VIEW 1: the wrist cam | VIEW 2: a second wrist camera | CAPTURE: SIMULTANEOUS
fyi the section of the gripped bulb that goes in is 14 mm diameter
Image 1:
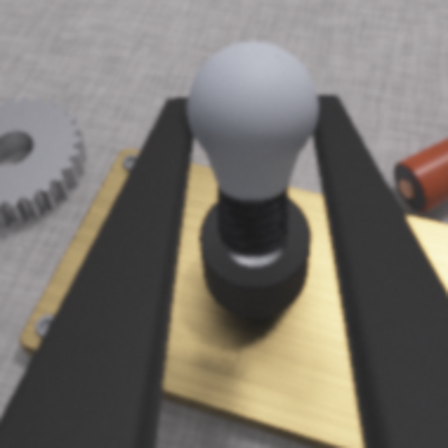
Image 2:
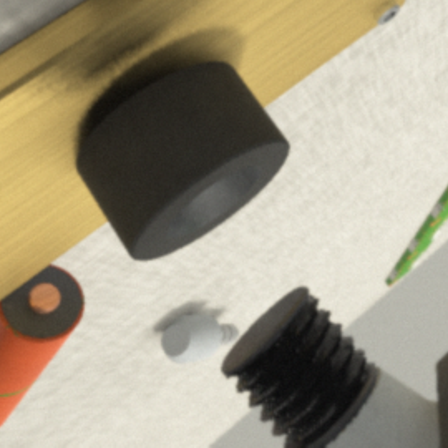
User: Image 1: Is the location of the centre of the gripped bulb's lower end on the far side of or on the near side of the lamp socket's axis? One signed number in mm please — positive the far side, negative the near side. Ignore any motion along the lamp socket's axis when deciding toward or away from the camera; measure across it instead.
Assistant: -11.1
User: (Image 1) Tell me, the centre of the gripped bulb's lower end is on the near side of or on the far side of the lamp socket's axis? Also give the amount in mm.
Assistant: 11.1 mm to the near side
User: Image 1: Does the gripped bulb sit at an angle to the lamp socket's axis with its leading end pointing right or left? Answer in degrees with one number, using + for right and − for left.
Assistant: -1
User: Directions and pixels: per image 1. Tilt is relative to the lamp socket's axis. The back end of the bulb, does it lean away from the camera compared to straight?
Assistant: Yes
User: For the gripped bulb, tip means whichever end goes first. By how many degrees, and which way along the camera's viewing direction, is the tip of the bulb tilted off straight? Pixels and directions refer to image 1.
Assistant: 19° toward the camera
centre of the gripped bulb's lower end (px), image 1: (252, 234)
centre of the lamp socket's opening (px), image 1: (255, 234)
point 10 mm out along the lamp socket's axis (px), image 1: (254, 210)
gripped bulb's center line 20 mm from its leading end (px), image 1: (252, 148)
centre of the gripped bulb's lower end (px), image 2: (263, 325)
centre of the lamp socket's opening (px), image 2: (215, 201)
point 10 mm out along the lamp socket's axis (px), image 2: (255, 259)
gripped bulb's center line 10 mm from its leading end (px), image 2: (316, 387)
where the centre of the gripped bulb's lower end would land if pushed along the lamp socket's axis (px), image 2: (179, 200)
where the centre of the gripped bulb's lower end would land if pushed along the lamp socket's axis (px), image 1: (254, 280)
